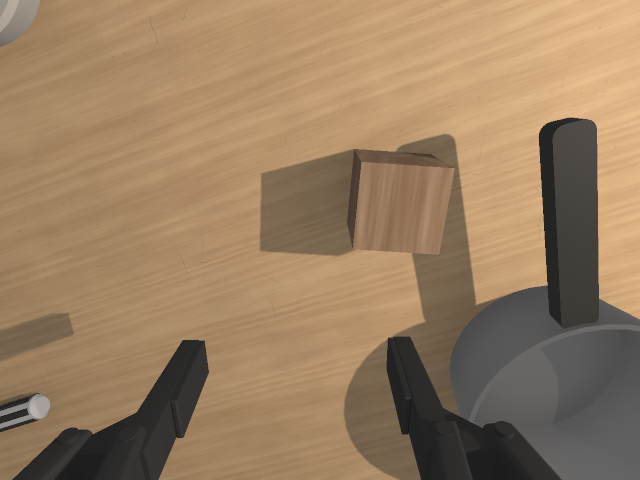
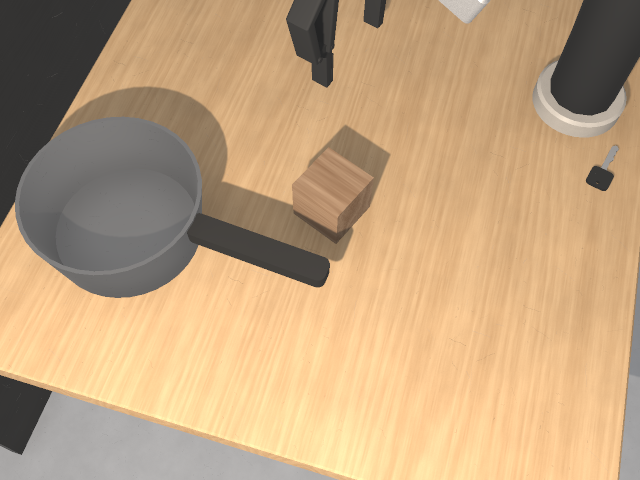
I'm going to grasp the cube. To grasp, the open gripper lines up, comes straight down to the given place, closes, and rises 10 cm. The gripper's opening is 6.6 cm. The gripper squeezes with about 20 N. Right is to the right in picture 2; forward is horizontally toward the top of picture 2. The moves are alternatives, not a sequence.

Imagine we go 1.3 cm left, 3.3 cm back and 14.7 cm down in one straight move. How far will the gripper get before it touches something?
About 10.2 cm

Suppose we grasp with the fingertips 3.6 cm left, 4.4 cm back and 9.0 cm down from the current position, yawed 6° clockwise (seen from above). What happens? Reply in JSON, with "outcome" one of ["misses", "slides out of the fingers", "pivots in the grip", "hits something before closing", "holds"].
{"outcome": "misses"}

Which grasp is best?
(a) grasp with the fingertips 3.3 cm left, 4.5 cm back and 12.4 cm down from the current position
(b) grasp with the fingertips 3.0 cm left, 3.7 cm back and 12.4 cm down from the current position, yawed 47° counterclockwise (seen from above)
(a)

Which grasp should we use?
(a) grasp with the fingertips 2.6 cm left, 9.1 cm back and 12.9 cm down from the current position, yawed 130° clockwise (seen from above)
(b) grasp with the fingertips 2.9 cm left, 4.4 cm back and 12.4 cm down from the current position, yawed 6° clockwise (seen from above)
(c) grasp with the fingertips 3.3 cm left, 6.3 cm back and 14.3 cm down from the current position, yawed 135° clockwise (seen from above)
(b)

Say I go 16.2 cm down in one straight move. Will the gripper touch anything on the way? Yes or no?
Yes

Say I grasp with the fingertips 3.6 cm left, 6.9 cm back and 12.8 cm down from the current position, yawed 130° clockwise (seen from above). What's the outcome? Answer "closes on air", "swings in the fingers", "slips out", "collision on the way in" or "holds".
slips out

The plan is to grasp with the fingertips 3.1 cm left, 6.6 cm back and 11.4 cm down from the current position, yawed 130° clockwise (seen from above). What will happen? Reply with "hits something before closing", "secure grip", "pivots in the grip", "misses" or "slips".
slips

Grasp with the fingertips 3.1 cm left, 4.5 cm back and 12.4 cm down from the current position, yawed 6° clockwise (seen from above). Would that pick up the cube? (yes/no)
yes

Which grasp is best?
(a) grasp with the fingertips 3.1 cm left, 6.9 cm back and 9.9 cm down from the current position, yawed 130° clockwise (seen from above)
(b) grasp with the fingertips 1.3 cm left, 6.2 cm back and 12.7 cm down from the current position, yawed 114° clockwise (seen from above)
(b)
